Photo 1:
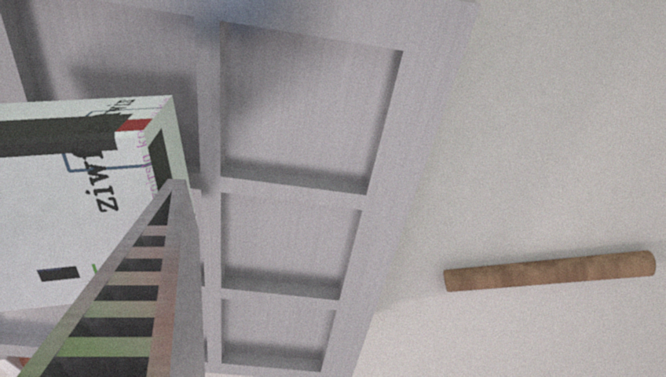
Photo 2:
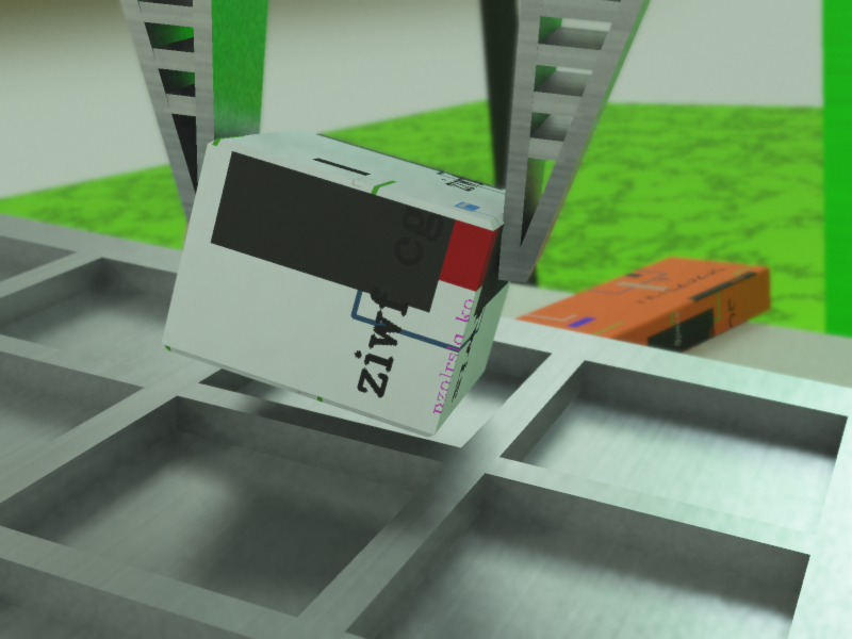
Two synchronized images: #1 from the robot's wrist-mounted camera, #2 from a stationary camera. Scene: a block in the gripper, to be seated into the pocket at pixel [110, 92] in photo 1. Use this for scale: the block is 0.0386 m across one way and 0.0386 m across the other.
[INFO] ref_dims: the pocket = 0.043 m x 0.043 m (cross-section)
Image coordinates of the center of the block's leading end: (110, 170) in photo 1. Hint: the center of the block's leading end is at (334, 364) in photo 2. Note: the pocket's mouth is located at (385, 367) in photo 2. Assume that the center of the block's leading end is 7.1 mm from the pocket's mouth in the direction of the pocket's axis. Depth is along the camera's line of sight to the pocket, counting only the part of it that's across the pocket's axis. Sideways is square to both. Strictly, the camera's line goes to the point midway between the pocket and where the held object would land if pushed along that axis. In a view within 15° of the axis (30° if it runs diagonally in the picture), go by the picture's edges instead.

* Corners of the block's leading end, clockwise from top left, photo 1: (7, 106), (169, 98), (194, 223), (58, 236)

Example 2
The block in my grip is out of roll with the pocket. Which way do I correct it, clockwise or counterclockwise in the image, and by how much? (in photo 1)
Clockwise, by 9°.

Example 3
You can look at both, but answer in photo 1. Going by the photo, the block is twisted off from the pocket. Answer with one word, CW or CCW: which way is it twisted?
CCW

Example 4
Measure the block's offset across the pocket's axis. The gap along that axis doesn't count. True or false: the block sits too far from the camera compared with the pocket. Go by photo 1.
True

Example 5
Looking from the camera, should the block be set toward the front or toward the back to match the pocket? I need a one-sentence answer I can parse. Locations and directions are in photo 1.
It should be set toward the front.
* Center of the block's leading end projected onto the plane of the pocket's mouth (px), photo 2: (332, 408)
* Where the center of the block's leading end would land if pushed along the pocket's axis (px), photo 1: (122, 157)
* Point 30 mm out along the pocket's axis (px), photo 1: (38, 151)
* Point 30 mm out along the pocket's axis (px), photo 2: (397, 185)

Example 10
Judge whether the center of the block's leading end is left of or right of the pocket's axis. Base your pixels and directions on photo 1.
Right
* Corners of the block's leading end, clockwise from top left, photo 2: (168, 350), (260, 305), (476, 375), (427, 437)
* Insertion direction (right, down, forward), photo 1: [0.00, -0.58, 0.82]
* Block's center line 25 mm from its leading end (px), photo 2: (378, 199)

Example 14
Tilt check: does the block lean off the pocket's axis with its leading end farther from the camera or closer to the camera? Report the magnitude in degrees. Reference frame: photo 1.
Farther, 13°

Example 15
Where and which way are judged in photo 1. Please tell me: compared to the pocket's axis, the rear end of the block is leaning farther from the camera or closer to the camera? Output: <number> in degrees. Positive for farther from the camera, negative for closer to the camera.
-13
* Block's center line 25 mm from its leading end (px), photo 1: (71, 219)
